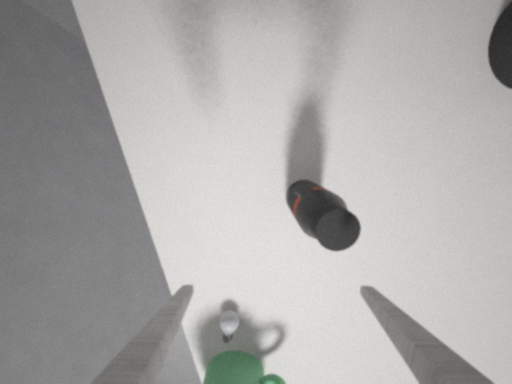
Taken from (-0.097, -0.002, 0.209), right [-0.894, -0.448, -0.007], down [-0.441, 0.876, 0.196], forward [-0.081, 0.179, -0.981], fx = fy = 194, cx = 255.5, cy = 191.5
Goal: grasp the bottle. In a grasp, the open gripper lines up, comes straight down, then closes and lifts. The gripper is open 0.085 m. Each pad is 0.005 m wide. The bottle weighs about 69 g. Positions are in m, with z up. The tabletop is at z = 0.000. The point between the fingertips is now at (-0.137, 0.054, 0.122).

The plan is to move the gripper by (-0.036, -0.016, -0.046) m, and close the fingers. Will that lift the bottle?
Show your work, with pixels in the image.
Open fingertips: (266, 247) and (380, 248)
Their height above the table: 0.075 m
Way in: clear.
Between the pads: nothing. They close 0.004 m to the side of it.
Answer: No.
